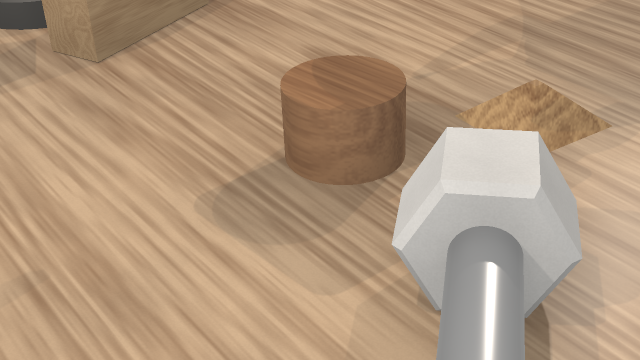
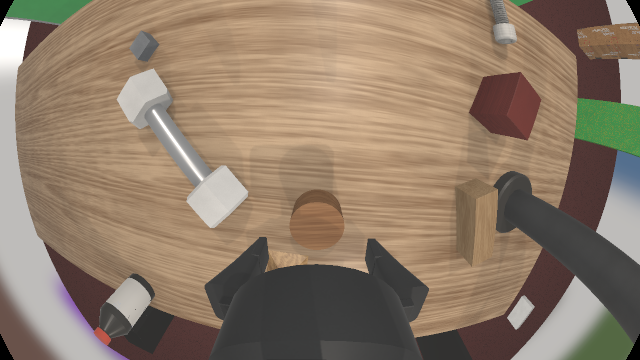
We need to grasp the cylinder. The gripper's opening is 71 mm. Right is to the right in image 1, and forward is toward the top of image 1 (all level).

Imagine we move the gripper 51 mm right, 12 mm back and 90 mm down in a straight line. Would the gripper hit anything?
Yes
